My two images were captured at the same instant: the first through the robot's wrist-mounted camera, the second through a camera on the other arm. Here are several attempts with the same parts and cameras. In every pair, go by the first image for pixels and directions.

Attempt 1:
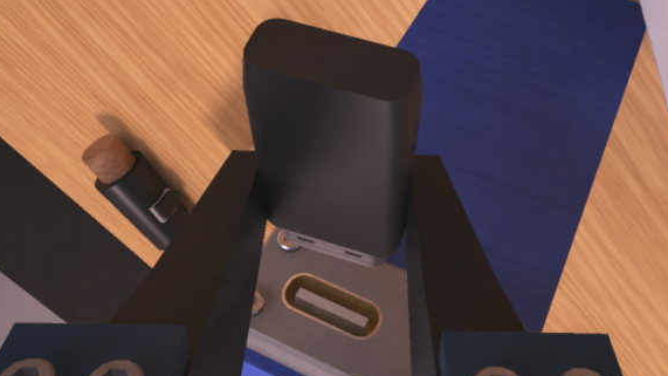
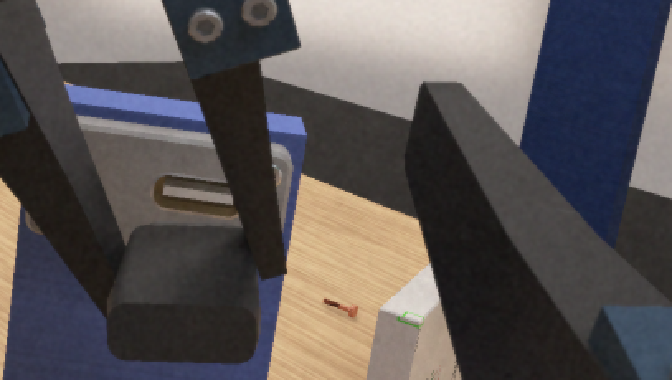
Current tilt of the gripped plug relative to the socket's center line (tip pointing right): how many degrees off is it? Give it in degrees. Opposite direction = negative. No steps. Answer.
1
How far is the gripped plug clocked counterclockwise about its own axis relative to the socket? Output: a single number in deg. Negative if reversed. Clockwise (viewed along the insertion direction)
7
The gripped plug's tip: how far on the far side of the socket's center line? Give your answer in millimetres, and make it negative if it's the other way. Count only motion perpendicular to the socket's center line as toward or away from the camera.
1.7
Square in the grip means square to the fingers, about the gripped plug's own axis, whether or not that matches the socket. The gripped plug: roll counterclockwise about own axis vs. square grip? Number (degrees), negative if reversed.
-18
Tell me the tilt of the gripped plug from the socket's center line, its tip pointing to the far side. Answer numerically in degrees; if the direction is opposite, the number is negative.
2

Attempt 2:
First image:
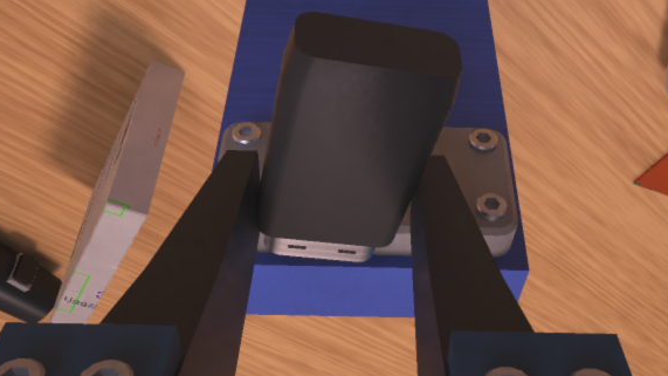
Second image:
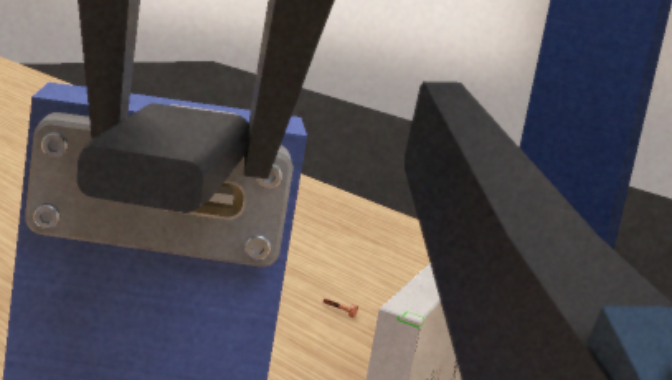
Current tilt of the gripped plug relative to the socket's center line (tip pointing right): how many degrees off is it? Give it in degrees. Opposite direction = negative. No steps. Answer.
-11
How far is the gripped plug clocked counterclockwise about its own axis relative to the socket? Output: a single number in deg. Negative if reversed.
3
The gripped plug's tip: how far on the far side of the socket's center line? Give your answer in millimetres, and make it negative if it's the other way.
-17.6
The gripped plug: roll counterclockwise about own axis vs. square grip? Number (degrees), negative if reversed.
3

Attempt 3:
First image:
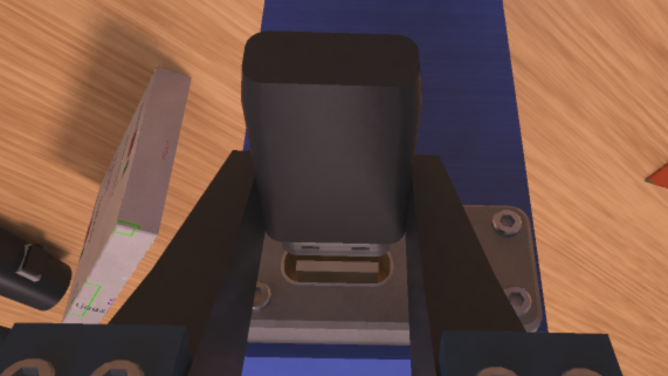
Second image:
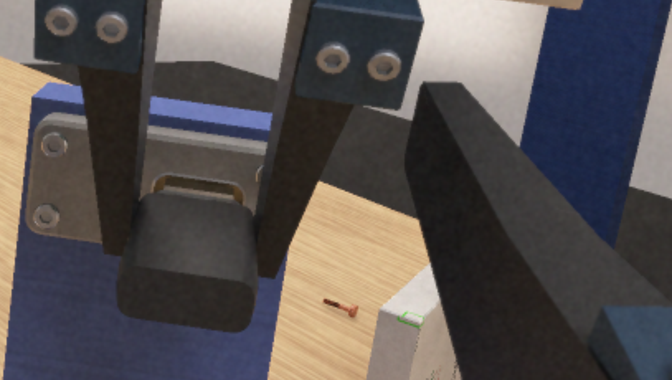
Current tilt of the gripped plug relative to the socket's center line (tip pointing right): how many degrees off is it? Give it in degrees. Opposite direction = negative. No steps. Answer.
0
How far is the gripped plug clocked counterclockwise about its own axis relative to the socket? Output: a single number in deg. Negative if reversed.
0
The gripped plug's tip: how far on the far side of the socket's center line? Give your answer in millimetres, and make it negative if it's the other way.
0.0
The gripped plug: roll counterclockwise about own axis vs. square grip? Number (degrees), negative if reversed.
0
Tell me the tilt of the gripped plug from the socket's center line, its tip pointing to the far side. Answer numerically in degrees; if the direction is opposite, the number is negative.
0

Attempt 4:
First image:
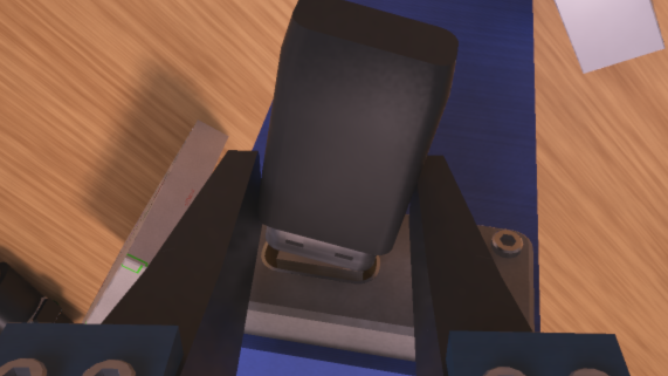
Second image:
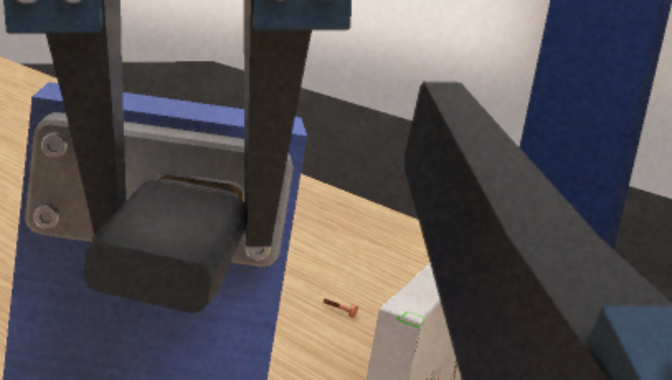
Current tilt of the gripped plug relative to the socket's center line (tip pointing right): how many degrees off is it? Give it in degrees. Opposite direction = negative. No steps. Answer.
-9
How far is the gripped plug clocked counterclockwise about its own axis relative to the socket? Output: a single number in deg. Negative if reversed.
-1
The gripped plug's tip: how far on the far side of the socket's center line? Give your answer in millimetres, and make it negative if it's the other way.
-0.1
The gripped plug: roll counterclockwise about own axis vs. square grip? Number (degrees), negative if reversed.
-9
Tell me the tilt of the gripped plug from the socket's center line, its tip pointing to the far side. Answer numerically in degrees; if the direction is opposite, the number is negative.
1

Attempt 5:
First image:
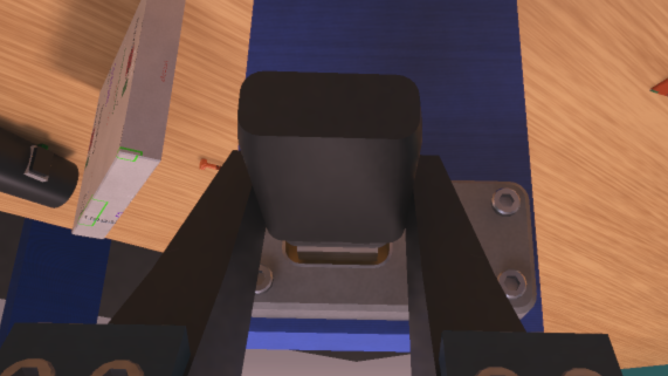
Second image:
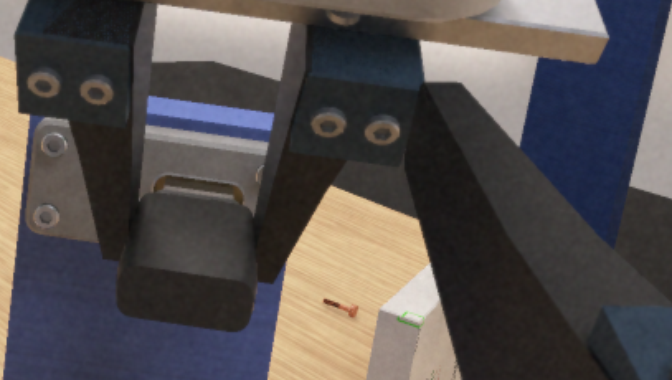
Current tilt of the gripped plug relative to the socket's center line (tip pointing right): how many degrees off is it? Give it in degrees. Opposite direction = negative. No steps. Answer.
0
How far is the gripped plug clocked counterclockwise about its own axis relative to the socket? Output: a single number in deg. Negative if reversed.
0
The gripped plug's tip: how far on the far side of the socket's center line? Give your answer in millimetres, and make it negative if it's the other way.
0.0
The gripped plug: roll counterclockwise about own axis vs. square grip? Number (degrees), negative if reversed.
0
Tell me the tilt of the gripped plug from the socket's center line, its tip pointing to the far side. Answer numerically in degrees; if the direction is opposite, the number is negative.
0

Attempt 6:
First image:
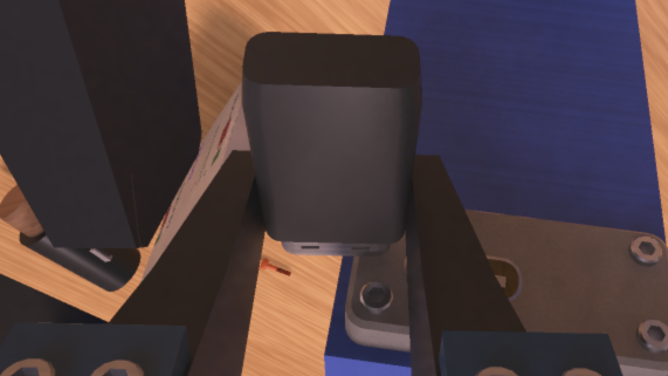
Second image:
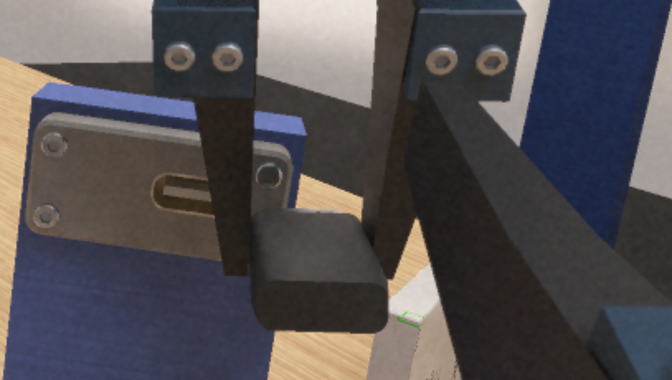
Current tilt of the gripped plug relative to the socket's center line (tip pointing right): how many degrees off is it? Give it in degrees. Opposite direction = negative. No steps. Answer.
0
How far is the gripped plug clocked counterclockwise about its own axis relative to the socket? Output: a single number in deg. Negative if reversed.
7
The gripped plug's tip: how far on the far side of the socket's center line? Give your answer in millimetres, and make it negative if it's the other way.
2.1
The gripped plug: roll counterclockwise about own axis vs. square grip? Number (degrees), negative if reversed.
0
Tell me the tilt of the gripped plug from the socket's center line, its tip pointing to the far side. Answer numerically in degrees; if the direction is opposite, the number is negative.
2
